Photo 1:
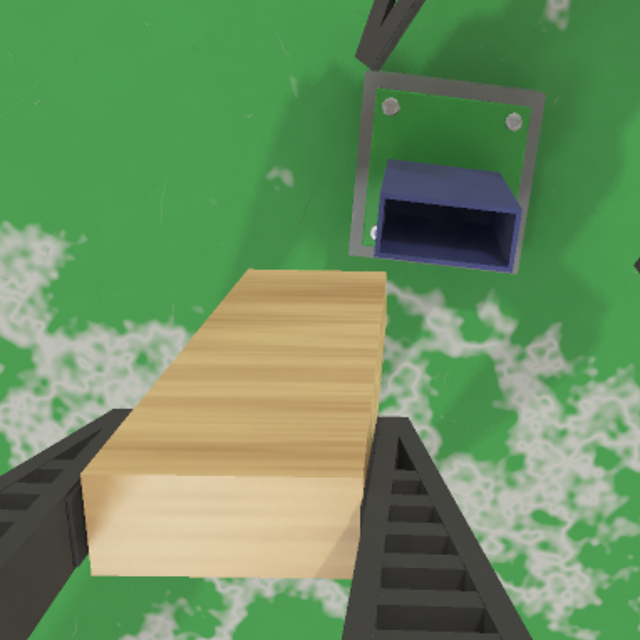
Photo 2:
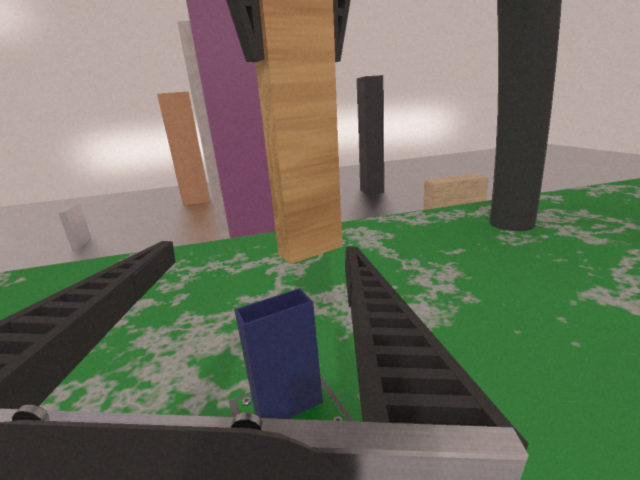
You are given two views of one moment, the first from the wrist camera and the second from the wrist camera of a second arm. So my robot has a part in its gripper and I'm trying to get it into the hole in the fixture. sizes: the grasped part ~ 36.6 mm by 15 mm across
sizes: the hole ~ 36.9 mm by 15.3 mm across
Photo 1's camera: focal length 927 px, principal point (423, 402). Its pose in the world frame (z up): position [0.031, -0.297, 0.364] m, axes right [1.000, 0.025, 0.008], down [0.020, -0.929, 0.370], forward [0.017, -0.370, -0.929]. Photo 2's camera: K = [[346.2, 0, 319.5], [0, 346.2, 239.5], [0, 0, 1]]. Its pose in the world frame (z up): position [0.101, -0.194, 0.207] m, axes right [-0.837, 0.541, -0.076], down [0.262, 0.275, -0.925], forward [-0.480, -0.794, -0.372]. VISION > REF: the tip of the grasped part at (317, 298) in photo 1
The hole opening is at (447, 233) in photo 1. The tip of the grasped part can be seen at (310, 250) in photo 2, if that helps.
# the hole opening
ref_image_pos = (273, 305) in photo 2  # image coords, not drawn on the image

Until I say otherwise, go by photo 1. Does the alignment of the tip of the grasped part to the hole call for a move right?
yes
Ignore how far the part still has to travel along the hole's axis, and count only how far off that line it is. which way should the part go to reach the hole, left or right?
right
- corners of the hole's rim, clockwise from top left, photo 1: (384, 198), (516, 213), (508, 267), (379, 252)
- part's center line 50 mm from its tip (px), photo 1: (296, 350)
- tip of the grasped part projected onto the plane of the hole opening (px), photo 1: (323, 281)
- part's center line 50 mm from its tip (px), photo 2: (304, 169)
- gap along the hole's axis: 17.5 mm
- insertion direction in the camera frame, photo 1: [-0.01, -0.37, 0.93]
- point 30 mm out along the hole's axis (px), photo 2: (266, 255)
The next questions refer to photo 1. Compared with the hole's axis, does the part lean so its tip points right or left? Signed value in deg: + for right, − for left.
0
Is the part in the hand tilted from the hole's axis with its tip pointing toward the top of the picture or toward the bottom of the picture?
down
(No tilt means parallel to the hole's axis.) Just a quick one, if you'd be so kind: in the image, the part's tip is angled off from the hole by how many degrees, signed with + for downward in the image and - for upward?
+2°
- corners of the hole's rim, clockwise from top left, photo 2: (237, 309), (298, 289), (309, 301), (245, 323)
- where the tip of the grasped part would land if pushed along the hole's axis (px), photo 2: (313, 275)
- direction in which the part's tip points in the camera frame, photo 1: [-0.02, -0.33, 0.94]
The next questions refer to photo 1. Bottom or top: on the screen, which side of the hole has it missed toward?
bottom
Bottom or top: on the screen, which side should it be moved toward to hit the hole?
top
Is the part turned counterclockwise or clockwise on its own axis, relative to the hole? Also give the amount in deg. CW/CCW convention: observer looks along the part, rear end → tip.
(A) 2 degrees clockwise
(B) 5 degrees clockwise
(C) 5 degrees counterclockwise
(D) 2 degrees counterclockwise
C
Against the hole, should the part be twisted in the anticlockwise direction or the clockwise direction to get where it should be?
clockwise
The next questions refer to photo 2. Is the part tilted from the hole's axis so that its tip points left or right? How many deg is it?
left, 1 degree
